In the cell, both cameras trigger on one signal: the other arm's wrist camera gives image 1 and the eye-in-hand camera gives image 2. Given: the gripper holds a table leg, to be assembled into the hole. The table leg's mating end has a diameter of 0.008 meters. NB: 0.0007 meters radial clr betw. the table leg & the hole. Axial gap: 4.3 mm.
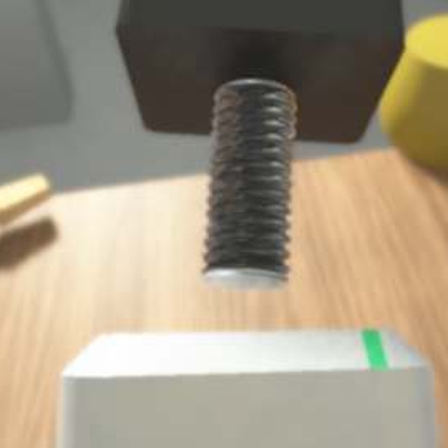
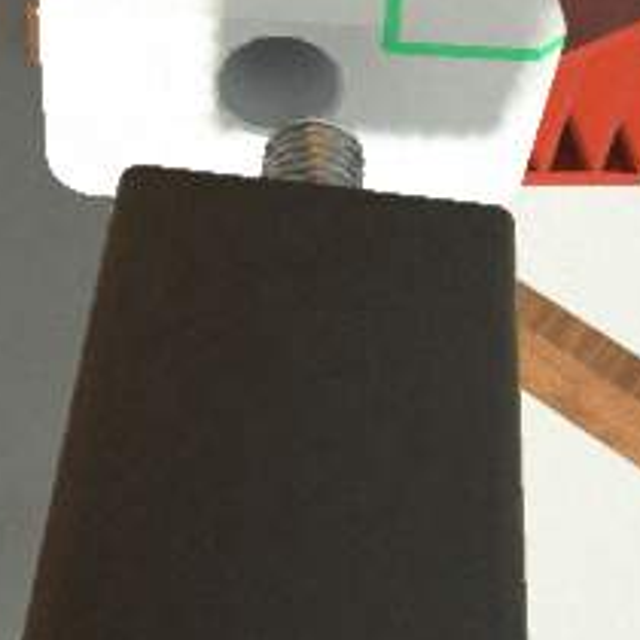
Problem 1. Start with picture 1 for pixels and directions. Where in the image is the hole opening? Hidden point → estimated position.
(277, 333)
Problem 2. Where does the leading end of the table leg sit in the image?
(245, 282)
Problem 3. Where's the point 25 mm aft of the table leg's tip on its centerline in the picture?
(259, 30)
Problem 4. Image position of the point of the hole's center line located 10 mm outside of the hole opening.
(273, 221)
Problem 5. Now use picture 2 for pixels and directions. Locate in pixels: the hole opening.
(278, 88)
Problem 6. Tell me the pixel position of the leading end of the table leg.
(313, 155)
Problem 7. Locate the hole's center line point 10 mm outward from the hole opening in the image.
(279, 179)
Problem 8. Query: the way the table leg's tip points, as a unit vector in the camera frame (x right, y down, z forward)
[0.10, -0.65, 0.76]
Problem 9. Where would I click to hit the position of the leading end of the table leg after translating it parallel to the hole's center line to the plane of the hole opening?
(312, 118)
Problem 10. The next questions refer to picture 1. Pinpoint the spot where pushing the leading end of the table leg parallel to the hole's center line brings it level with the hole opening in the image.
(246, 333)
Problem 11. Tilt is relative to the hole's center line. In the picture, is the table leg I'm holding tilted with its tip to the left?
Yes
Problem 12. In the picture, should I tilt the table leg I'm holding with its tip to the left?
No
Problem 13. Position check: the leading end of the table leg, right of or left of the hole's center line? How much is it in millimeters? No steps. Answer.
left, 2.7 mm
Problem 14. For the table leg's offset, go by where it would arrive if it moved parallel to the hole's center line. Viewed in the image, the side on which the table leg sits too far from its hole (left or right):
Left
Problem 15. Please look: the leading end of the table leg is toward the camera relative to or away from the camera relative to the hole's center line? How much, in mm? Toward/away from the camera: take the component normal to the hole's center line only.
toward, 3.0 mm
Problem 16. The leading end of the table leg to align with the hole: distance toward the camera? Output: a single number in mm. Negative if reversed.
-3.0
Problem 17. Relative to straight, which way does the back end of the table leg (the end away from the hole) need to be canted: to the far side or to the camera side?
Camera side
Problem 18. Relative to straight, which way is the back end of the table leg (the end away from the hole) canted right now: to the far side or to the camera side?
Far side
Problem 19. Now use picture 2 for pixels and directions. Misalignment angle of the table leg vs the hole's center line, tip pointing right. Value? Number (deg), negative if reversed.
5
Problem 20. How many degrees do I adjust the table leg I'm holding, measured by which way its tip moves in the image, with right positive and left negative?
-5°
